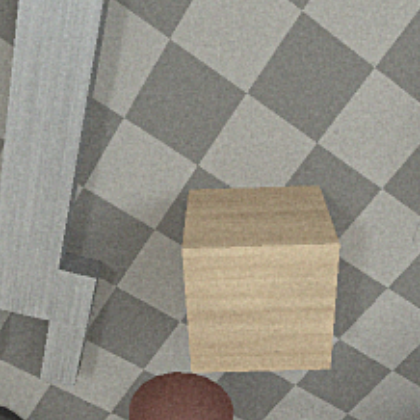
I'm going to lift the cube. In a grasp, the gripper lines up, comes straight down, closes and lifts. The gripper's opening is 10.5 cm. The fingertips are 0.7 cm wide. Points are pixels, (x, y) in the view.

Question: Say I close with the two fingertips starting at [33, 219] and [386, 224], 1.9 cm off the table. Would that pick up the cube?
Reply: Yes
